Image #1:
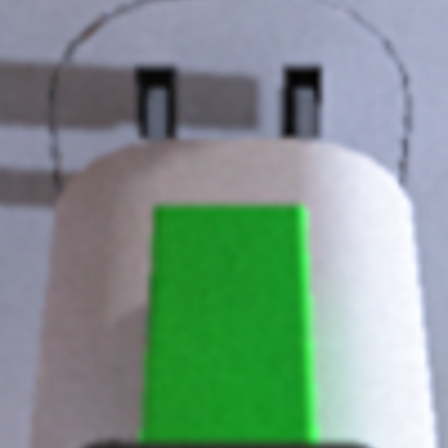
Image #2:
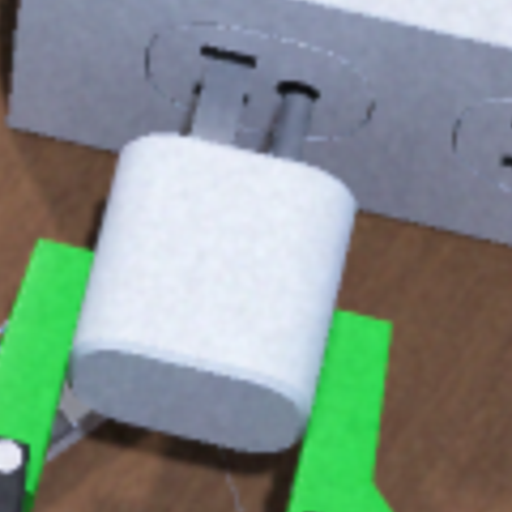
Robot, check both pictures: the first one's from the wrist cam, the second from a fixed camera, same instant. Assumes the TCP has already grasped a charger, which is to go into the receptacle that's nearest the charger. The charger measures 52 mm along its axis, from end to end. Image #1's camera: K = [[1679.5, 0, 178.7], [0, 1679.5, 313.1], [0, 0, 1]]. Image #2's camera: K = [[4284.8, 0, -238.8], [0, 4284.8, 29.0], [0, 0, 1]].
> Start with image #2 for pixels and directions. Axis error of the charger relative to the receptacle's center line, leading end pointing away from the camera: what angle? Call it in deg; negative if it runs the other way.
0

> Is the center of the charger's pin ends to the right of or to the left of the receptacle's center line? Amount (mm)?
0 mm

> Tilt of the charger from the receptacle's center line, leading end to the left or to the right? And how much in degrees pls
0 degrees

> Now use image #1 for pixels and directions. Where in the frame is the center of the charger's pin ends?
[231, 159]

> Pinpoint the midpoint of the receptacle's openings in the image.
[228, 147]

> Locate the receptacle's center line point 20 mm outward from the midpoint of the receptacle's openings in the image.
[228, 307]

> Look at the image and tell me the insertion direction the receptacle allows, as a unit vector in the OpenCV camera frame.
[0.02, -0.72, 0.69]

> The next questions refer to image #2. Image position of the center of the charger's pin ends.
[260, 89]

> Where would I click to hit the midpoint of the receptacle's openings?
[258, 83]

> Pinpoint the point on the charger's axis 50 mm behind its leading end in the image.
[188, 390]

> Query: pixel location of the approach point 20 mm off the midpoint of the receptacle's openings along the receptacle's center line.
[230, 200]

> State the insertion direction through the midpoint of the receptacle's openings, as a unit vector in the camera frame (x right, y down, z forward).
[0.26, -0.86, 0.44]

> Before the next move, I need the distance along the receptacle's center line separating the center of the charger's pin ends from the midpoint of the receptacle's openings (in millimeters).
1 mm

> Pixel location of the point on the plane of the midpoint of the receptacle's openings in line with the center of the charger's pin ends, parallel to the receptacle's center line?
[261, 83]

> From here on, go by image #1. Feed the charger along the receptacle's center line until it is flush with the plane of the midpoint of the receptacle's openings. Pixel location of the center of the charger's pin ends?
[231, 151]

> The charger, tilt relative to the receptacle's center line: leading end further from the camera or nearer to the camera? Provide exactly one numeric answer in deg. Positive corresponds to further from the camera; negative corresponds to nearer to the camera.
0
